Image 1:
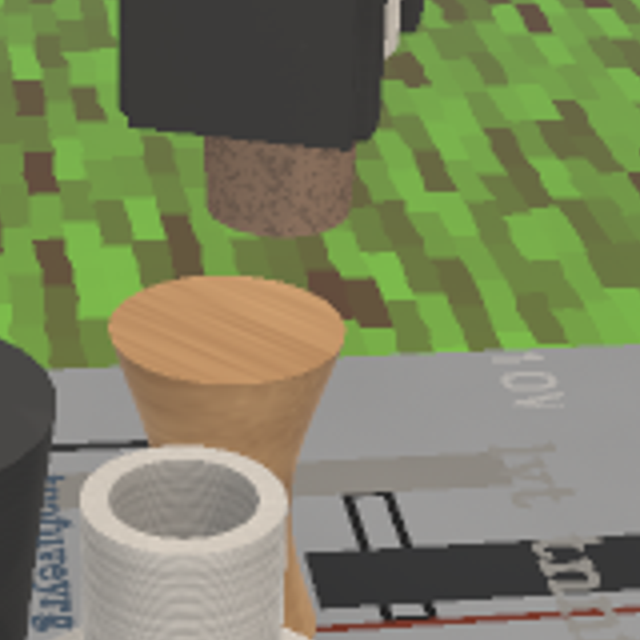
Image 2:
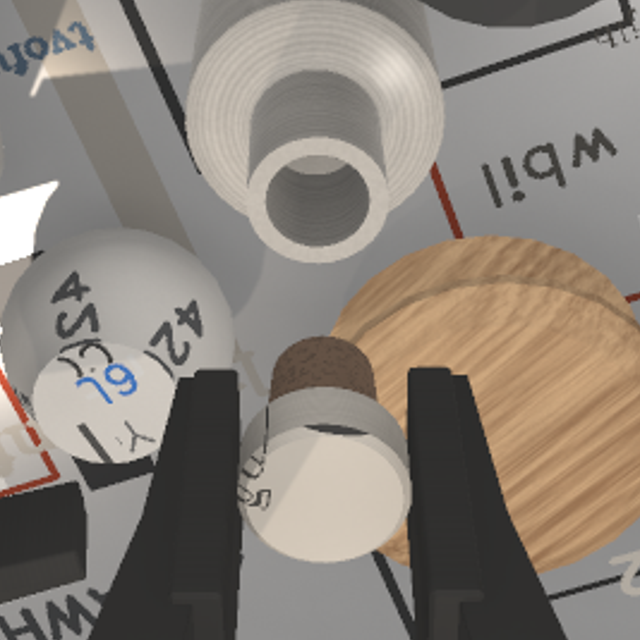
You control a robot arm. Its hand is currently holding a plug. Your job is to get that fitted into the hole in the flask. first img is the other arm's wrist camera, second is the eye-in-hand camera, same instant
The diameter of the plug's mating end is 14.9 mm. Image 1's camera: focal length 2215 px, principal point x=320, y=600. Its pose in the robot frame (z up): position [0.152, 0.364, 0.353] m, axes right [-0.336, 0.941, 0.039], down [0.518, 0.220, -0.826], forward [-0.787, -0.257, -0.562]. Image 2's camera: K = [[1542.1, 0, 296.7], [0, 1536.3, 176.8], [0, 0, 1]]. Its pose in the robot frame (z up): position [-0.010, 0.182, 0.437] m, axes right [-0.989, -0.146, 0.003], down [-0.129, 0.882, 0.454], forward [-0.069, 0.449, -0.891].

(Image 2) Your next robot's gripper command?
Move the plug 9.0 mm towards the camera. Then push it straight in.
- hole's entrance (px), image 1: x=183, y=498
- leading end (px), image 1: x=278, y=206
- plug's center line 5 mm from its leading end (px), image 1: x=279, y=156
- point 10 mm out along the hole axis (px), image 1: x=184, y=414
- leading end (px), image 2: x=322, y=378
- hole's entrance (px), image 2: x=317, y=201
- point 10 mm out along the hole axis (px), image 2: x=318, y=233
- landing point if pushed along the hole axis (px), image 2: x=319, y=253
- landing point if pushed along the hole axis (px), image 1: x=268, y=508
